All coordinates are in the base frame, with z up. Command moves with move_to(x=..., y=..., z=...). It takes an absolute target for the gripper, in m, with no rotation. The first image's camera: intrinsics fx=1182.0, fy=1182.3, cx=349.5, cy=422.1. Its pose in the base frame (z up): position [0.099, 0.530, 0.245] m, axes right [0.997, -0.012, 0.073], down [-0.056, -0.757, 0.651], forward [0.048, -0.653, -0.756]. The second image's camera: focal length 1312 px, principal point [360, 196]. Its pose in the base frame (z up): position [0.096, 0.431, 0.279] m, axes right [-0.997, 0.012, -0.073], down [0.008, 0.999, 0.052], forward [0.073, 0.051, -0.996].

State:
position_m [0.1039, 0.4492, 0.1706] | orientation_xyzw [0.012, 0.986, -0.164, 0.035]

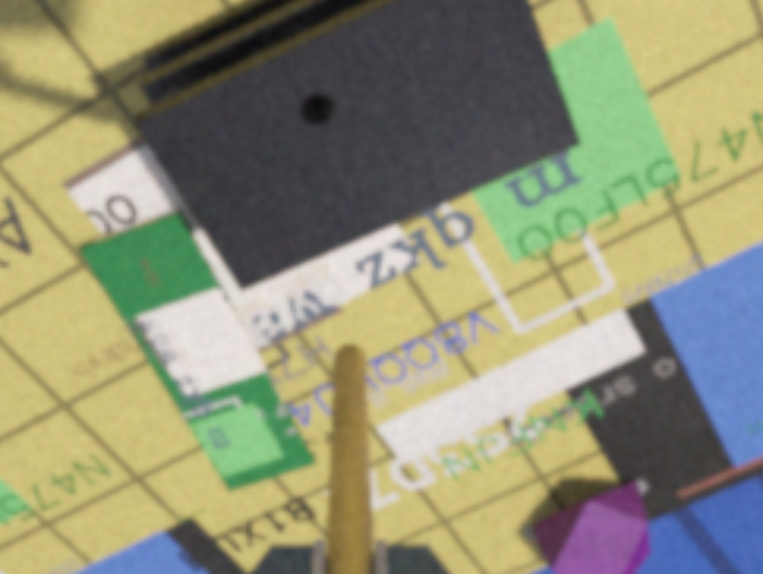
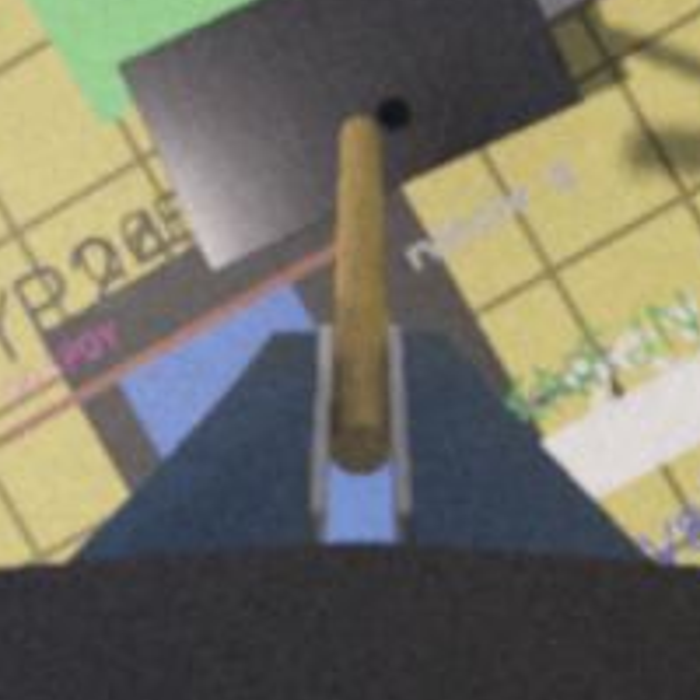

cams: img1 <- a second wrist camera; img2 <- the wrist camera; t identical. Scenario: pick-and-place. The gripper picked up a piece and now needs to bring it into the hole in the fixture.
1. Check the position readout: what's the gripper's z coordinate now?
0.1706 m
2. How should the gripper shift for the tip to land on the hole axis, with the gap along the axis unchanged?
move_to(x=0.1037, y=0.4459, z=0.1706)
